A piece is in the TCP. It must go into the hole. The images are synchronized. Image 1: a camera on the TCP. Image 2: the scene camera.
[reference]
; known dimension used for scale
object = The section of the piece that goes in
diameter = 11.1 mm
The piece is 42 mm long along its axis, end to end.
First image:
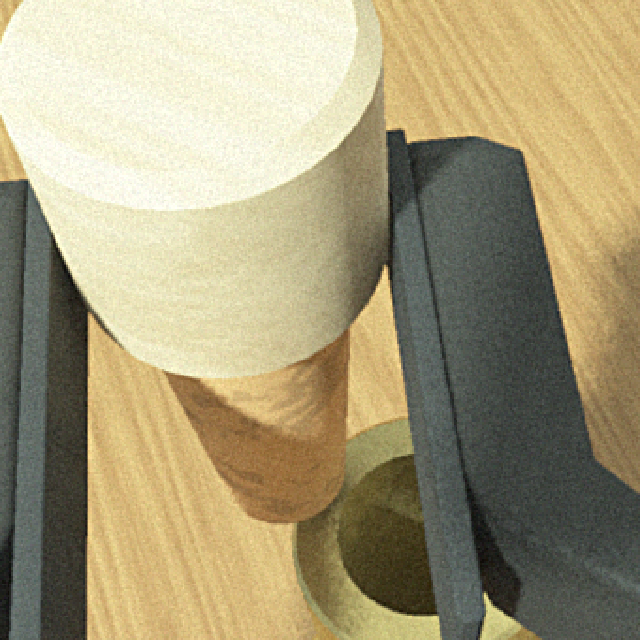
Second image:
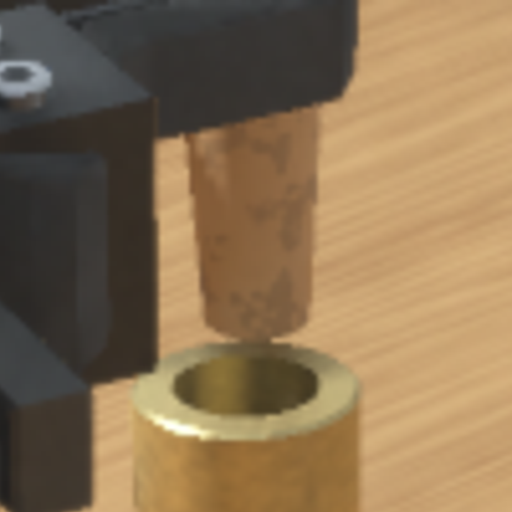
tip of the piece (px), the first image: x=284, y=465
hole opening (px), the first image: x=423, y=531
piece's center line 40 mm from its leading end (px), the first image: x=193, y=70
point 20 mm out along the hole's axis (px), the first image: x=405, y=388
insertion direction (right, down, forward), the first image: [0.08, 0.54, 0.84]
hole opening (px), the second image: x=245, y=385
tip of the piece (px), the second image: x=256, y=315
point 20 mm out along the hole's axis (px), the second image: x=241, y=139
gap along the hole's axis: 1 mm
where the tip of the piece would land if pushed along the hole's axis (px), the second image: x=257, y=330
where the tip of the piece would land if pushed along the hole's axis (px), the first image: x=286, y=473
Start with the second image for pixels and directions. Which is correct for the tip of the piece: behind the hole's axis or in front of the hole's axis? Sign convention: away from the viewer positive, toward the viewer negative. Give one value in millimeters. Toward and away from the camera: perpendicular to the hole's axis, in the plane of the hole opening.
10
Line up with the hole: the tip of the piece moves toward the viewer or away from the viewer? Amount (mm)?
toward, 10 mm
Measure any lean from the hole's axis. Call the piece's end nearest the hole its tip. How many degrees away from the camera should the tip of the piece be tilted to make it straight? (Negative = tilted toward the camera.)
-3°
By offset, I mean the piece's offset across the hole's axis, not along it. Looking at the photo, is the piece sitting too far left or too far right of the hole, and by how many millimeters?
Too far right, 1 mm
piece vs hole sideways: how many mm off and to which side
1 mm, right
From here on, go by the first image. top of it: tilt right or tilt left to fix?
left
